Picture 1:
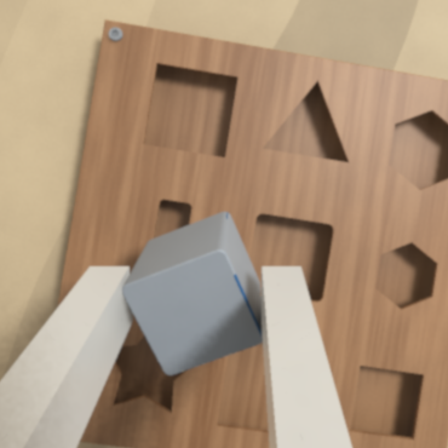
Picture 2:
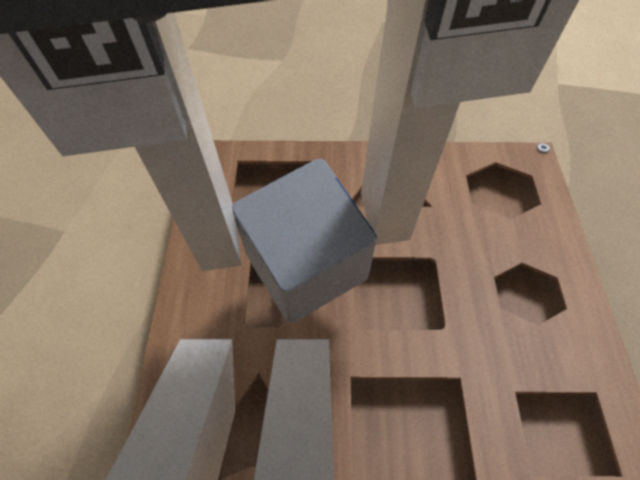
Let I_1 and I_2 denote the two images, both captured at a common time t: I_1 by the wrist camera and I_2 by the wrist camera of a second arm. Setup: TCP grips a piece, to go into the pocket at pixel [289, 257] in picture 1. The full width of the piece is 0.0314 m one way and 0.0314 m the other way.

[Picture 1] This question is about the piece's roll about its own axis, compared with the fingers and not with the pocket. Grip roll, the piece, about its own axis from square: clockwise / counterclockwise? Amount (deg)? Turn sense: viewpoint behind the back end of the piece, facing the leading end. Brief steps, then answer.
Across its leading end, its midline runs from (165, 279) to (244, 249)
Square in the fingers, that would run from (161, 264) to (247, 264)
So it's rolled about 22° counterclockwise
Answer: counterclockwise, 22 deg
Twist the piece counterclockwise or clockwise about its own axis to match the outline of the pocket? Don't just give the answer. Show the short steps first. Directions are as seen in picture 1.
Across its leading end, its midline runs from (165, 279) to (244, 249)
Matched to the pocket, that would run from (161, 257) to (247, 271)
So it's rolled about 32° counterclockwise
Answer: clockwise
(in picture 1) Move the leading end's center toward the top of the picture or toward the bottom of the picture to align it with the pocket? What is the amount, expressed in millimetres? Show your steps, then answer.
Leading end at (204, 264), pocket at (289, 257)
Gap along the axis ≈ 23.0 mm
Pushed straight in, it lands at (206, 255)
Its miss has a component of 2.9 px toward the top of the picture
Scale that way ≈ 2.47 px/mm
Offset = 2.9 / 2.47 = 1.2 mm
Answer: down, 1.2 mm
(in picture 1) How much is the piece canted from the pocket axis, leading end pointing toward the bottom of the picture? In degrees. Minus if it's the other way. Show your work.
Leading end at (204, 264)
30 mm back along its center line: (195, 308)
If it were straight, that would be at (200, 281)
The difference has a component of 28.6 px toward the bottom of the picture
At about 3.5 px/mm, that's 28.6 / 3.5 = 8.2 mm
Its back end leans asin(8.2 / 30) = 16° that way, so its leading end points toward the top of the picture
Answer: -16
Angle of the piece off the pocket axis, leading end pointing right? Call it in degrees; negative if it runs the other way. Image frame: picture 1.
3
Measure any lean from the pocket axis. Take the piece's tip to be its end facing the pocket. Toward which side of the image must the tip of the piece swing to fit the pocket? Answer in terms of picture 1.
Left
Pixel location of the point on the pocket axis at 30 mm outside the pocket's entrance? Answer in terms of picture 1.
(303, 270)
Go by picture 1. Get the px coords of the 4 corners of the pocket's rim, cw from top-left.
(257, 212), (334, 224), (322, 302), (244, 291)
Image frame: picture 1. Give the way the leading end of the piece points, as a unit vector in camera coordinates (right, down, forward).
[0.00, -0.27, 0.96]
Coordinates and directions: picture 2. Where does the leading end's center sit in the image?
(306, 263)
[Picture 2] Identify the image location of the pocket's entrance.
(397, 291)
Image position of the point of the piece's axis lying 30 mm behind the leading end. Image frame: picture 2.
(303, 227)
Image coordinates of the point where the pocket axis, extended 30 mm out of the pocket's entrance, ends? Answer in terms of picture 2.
(407, 241)
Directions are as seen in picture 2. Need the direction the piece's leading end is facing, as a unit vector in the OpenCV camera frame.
[0.00, 0.39, 0.92]
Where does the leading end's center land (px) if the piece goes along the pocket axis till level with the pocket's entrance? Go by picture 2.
(306, 300)
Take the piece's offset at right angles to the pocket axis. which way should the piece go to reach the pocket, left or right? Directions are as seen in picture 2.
right
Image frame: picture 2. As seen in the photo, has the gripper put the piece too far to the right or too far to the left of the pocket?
It has put it too far to the left.
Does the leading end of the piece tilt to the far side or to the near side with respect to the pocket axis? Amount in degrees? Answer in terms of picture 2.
far side, 16 deg
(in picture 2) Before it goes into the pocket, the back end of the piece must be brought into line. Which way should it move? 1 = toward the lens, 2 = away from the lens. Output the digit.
2
